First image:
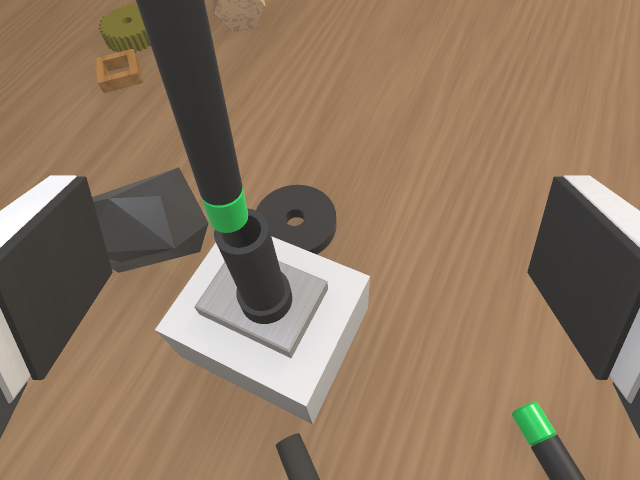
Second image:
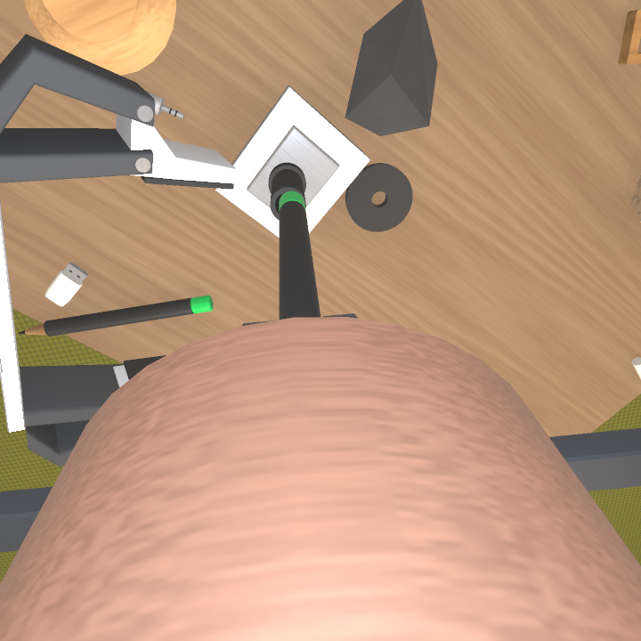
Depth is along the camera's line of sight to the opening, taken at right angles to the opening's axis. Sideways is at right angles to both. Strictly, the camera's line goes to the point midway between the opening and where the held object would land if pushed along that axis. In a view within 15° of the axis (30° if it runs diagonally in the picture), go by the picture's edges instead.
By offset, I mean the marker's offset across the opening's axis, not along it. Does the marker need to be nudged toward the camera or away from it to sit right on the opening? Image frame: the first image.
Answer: Toward it
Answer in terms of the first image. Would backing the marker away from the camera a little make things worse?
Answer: Yes
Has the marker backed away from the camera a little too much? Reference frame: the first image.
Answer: Yes
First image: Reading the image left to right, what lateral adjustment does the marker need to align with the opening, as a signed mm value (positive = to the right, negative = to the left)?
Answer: +2 mm
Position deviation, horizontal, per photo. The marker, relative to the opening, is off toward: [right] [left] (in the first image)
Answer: Left
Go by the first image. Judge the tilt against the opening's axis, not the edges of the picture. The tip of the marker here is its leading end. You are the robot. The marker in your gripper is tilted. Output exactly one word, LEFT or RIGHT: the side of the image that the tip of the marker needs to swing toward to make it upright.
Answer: RIGHT
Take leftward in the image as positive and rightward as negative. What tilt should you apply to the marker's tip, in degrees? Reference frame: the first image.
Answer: -4°
